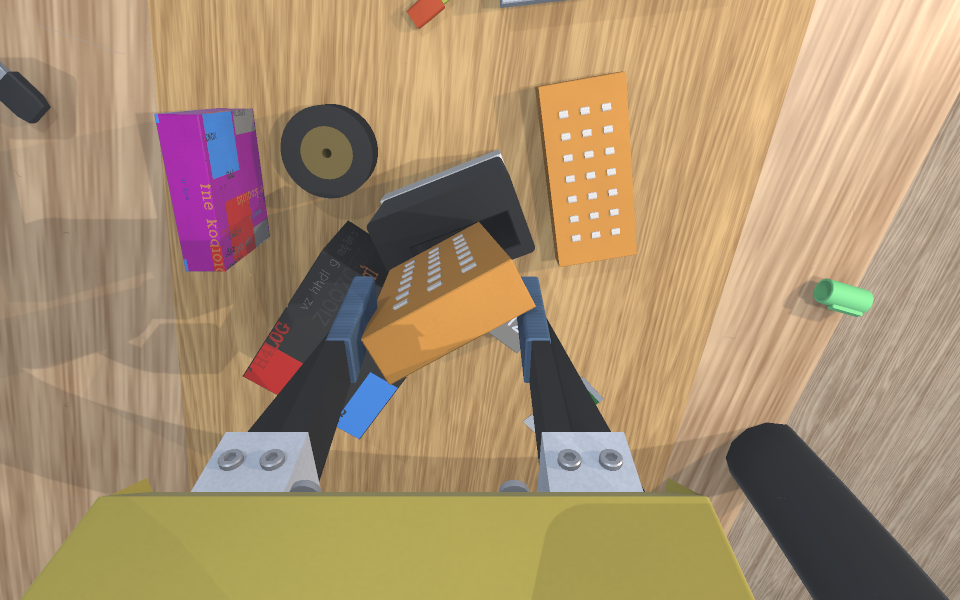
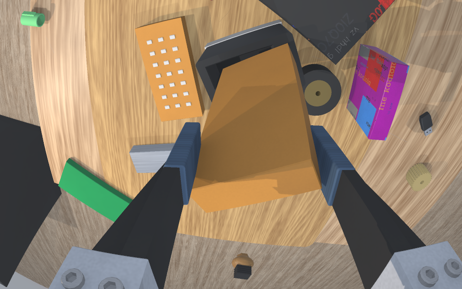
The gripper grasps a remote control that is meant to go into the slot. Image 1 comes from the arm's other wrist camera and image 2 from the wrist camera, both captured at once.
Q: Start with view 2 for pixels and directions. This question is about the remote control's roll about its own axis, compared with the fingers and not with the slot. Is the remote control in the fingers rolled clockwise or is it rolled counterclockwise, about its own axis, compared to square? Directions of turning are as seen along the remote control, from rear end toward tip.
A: counterclockwise
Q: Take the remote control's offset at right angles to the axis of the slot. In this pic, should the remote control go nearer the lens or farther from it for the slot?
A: Farther
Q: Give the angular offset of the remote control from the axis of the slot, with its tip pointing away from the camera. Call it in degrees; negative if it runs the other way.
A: -7.7
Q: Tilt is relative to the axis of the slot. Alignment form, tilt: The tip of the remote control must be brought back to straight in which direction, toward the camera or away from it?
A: The tip must be brought back 7.7° away from the camera.
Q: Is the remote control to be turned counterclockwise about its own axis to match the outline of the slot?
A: no
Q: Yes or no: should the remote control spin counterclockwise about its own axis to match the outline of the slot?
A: no
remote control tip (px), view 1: (442, 260)
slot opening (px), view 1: (465, 246)
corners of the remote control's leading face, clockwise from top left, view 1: (389, 269), (478, 221), (494, 250), (406, 298)
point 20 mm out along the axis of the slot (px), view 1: (465, 258)
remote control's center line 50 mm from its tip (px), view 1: (444, 282)
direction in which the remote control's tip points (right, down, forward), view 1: [-0.09, -0.23, 0.97]
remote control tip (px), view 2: (259, 65)
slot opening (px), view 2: (242, 67)
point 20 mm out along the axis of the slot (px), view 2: (242, 76)
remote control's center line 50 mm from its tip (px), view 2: (257, 104)
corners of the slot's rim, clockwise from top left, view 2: (206, 67), (272, 45), (279, 68), (215, 88)
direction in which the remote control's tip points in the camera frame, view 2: [0.11, -0.67, 0.73]
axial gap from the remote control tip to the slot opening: 8.2 mm
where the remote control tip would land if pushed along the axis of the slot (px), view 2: (258, 62)
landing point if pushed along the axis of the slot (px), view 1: (442, 255)
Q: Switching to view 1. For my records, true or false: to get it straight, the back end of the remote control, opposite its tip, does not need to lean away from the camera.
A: False
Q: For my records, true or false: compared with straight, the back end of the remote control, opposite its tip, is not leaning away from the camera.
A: True
